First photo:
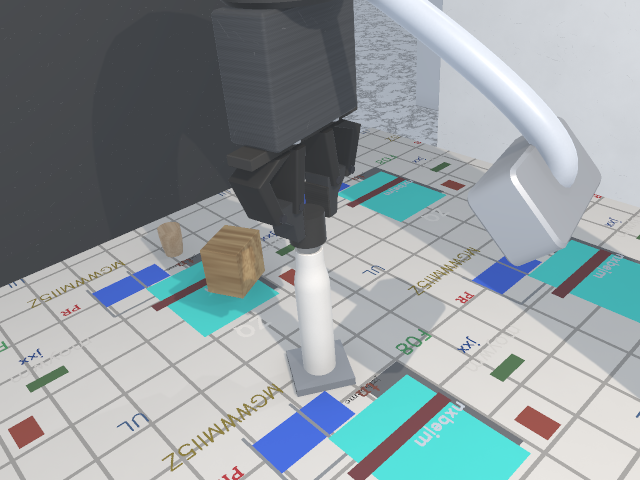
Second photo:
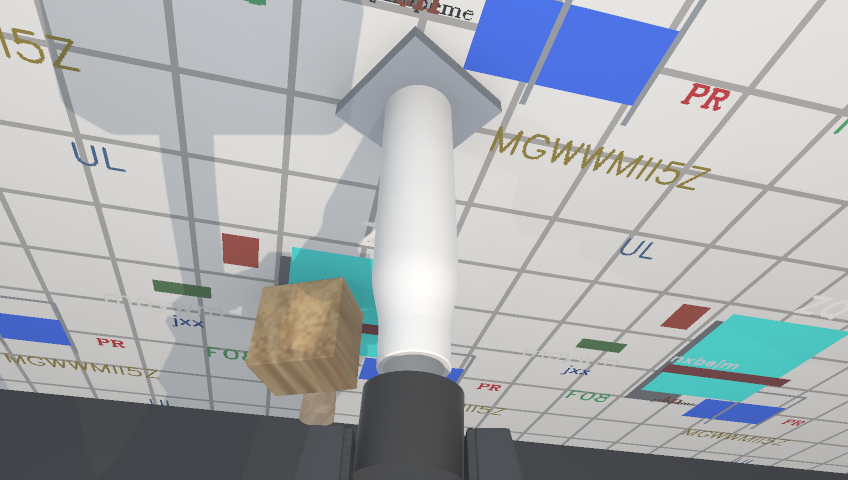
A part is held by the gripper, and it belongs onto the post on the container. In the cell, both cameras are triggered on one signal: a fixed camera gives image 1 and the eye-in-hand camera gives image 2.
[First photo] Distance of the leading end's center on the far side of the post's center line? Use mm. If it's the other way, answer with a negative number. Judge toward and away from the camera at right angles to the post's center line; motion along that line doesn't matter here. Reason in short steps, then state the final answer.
The first photo: leading end at [308, 239], post at [308, 247]
The second photo: leading end at [413, 392], post at [413, 369]
Let g be the gap along the axis, d the offset away from the first photo's camera, and s the offset to the right in the first photo
s ≈ 0.0 mm
In the first photo it looks 4.5 mm out along the axis: 0.85 g + 0.53 d = 4.5
In the second photo it looks 0.0 mm across the axis (right is positive): -0.78 d - 0.62 s = 0.0
Solving: g = 5.3 mm, d = 0.0 mm
Answer: 0.0
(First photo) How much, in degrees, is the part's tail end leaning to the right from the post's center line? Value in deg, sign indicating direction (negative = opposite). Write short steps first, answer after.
Leading end at [308, 239]
10 mm back along its center line: [306, 224]
If it were straight, that would be at [306, 225]
The difference has a component of 0.0 px to the left
At about 1.75 px/mm, that's 0.0 / 1.75 = 0.0 mm
Its tail end leans asin(0.0 / 10) = 0° that way
Answer: 0
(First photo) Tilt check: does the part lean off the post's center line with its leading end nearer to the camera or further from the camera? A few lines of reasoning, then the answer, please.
If it were straight, the part would be seen about 58° from end-on
It's seen about 62° from end-on
Its tail end leans 62 - 58 = 4° further from the camera, so its leading end points nearer to the camera
Answer: nearer
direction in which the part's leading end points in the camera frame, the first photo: [0.07, 0.88, 0.47]
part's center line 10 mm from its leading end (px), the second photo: [410, 438]
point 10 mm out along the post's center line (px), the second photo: [413, 412]
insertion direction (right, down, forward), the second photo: [0.01, -0.76, 0.65]
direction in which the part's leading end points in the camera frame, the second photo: [0.05, -0.78, 0.62]
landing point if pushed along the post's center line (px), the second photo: [413, 369]
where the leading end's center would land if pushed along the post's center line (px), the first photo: [308, 247]
